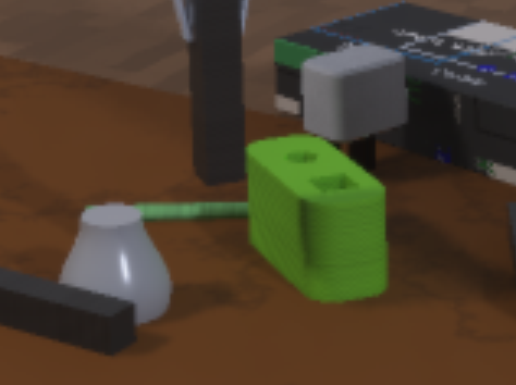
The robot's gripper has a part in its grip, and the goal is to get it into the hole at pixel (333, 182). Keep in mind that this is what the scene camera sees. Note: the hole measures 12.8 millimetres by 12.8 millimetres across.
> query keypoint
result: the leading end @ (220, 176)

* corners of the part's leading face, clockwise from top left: (193, 173), (232, 167), (247, 180), (208, 186)
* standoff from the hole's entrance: 11.2 mm
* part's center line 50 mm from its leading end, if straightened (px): (213, 18)
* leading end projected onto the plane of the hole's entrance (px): (221, 211)
